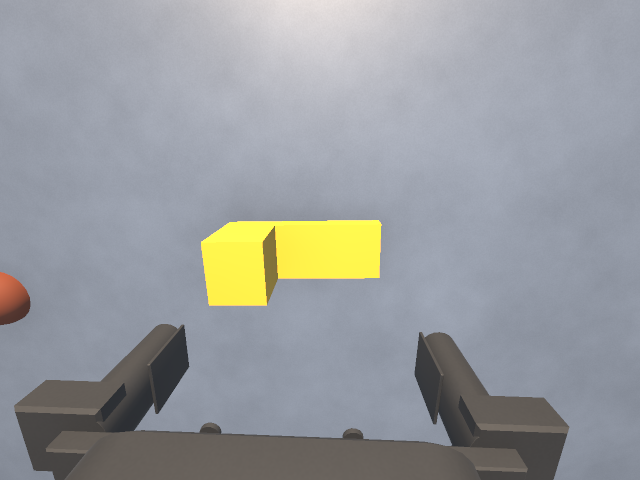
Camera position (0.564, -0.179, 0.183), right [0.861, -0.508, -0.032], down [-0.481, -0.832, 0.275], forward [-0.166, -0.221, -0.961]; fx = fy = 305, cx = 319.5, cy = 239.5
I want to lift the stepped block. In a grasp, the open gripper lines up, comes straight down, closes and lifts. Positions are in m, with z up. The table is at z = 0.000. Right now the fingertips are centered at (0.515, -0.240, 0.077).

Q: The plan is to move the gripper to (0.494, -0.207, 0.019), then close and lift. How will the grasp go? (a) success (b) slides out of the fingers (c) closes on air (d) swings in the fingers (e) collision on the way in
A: a

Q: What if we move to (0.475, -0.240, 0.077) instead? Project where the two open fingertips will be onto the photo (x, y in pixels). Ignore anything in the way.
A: (112, 385) and (329, 393)
